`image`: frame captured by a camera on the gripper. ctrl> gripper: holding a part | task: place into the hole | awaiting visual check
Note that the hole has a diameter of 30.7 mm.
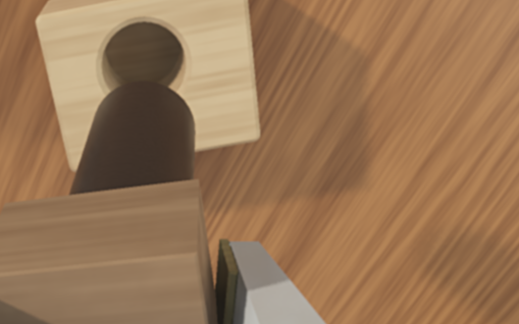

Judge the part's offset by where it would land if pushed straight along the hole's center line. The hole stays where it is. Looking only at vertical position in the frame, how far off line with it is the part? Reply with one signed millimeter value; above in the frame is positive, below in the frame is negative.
-4.9 mm
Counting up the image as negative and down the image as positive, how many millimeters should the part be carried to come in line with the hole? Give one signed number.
-4.9 mm
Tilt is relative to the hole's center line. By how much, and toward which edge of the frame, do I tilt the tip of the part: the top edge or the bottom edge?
6.3° toward the bottom edge
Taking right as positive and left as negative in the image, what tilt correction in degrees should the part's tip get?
-4.8°
